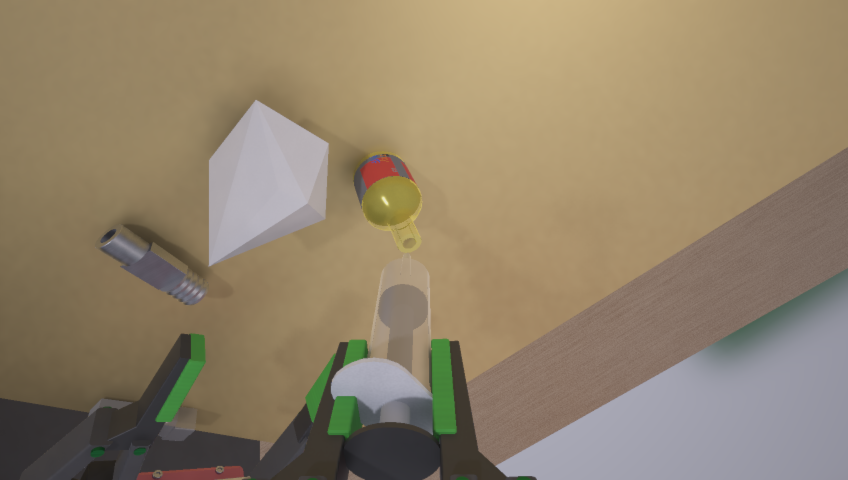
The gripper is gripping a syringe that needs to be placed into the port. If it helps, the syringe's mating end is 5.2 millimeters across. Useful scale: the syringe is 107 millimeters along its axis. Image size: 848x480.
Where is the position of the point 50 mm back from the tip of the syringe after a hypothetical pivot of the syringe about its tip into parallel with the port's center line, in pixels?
(438, 333)

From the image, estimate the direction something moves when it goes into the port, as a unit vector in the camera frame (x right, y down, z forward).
[-0.31, -0.64, 0.70]

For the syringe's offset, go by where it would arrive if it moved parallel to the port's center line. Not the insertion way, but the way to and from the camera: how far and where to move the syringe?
1.4 mm closer to the camera

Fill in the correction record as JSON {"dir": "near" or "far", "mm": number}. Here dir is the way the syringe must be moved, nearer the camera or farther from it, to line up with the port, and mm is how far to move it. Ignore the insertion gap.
{"dir": "near", "mm": 1.4}

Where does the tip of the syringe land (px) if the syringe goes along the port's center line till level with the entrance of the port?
(403, 247)

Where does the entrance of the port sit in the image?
(409, 243)

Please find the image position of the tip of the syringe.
(406, 256)

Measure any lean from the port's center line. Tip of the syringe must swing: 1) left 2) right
1

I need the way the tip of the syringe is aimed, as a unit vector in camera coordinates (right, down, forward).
[0.00, -0.50, 0.87]

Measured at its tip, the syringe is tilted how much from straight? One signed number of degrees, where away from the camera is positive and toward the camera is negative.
+17°

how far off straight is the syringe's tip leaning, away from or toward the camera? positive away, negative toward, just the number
+17°

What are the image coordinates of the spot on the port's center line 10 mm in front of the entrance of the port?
(414, 255)

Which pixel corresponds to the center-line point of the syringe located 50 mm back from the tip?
(402, 320)
